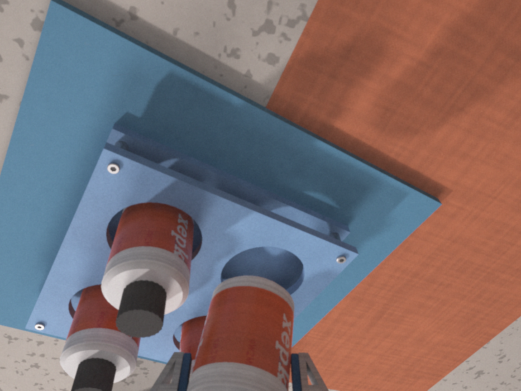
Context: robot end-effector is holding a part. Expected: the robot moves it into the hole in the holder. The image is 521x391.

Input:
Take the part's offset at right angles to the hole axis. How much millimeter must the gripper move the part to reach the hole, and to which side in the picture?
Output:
4.5 mm to the right
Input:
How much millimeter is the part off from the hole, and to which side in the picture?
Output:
4.5 mm to the left
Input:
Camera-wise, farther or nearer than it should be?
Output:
Nearer
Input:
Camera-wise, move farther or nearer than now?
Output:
Farther
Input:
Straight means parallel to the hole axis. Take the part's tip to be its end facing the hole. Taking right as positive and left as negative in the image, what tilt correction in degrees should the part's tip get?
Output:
-12°
